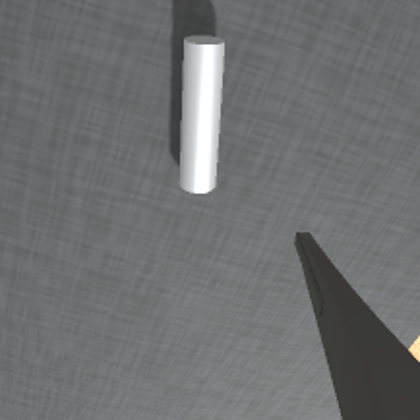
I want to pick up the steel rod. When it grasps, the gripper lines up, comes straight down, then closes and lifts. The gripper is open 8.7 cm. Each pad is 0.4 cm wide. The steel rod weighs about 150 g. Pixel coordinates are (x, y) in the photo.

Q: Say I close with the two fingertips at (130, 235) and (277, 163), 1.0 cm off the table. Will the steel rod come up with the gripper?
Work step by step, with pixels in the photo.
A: Way in: clear.
Between the pads: nothing. They close 0.3 cm to the side of it.
Answer: No.
